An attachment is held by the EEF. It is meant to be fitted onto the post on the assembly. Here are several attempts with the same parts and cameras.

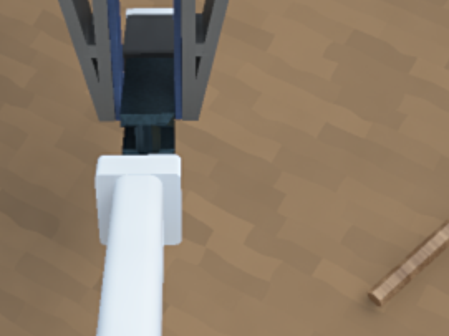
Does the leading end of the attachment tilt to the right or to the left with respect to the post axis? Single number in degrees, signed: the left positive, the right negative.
0
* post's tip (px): [147, 142]
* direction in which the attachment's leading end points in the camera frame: [0.01, -0.62, 0.79]
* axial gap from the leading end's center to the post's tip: 16.1 mm

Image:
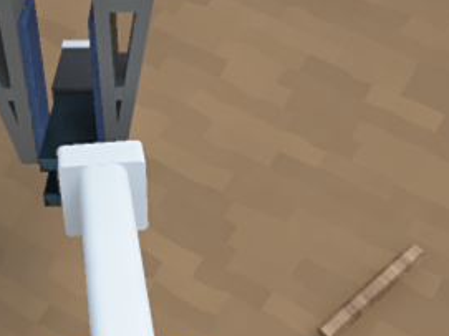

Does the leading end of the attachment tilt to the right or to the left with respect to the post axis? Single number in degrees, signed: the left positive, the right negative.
8
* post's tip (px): [68, 187]
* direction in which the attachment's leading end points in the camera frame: [-0.13, -0.66, 0.74]
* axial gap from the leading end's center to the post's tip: 3.9 mm
